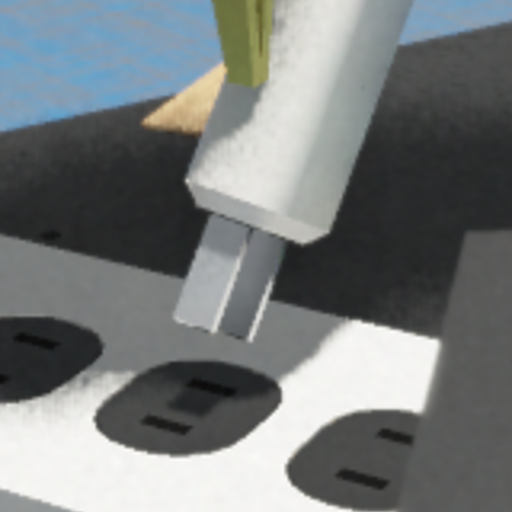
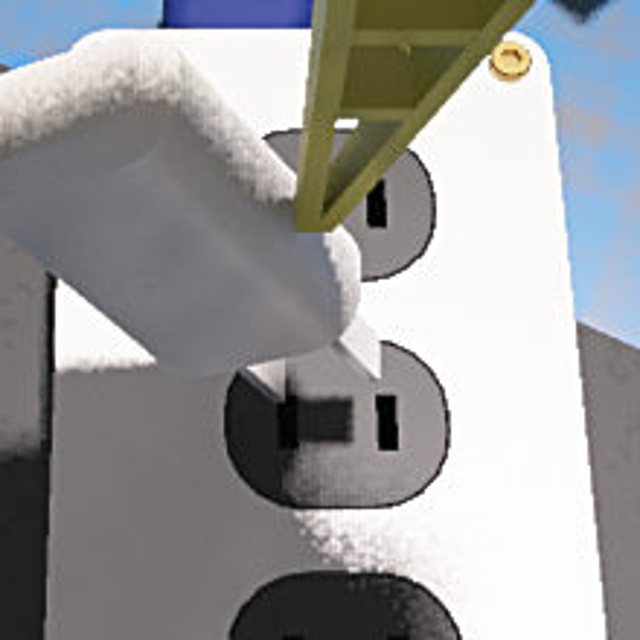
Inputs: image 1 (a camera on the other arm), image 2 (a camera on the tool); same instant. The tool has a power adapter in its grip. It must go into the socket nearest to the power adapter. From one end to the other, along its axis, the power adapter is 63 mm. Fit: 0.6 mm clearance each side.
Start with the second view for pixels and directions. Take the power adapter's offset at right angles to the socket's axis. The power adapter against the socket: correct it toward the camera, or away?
toward the camera
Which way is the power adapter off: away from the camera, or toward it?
away
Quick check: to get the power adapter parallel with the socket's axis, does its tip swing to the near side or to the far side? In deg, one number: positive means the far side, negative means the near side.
0
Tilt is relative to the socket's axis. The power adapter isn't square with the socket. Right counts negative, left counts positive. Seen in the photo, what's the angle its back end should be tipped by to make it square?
-30°
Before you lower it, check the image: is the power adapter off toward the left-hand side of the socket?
Yes
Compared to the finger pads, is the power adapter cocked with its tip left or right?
right
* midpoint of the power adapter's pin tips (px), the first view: [212, 331]
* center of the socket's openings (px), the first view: [189, 405]
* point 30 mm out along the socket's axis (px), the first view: [188, 213]
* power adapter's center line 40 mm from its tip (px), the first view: [309, 67]
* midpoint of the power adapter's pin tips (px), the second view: [327, 370]
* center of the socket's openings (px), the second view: [337, 421]
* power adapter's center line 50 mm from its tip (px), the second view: [116, 168]
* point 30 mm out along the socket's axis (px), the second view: [356, 334]
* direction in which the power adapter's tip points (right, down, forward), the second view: [0.49, 0.49, 0.72]
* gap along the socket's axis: 11.7 mm
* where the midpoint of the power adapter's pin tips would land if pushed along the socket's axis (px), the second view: [321, 402]
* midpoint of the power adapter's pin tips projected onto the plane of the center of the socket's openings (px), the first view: [212, 404]
